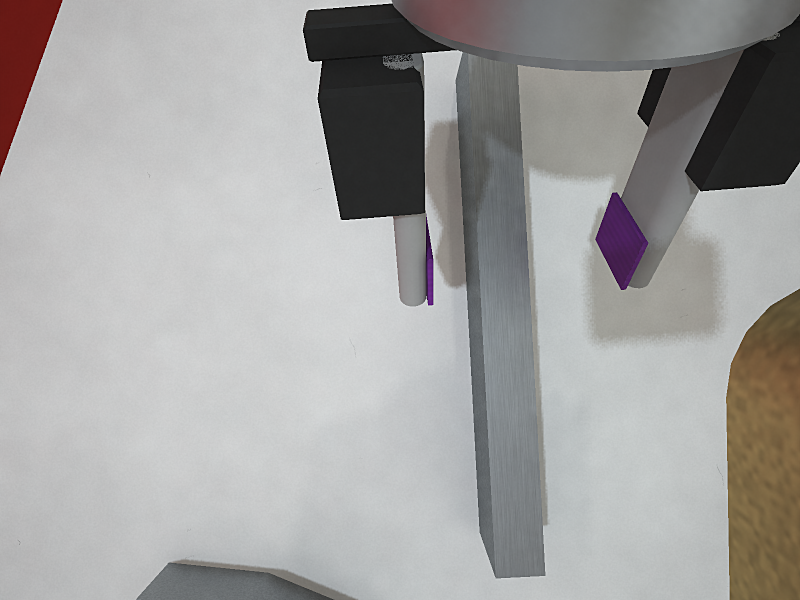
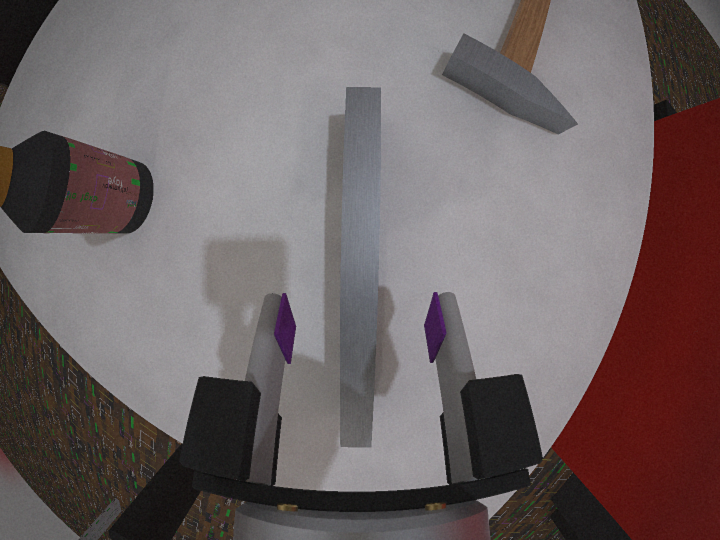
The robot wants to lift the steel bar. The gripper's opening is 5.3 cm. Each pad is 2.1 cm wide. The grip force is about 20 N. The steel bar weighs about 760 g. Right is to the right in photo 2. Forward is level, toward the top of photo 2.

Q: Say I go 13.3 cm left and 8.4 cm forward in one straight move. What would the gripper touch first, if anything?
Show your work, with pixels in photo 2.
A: Path of the gripper's tip: (360, 310) to (110, 142)
Height above the table: 5.1 cm to 5.1 cm
After 11.7 cm, a finger hits the bottle at (45, 197).
Answer: The bottle
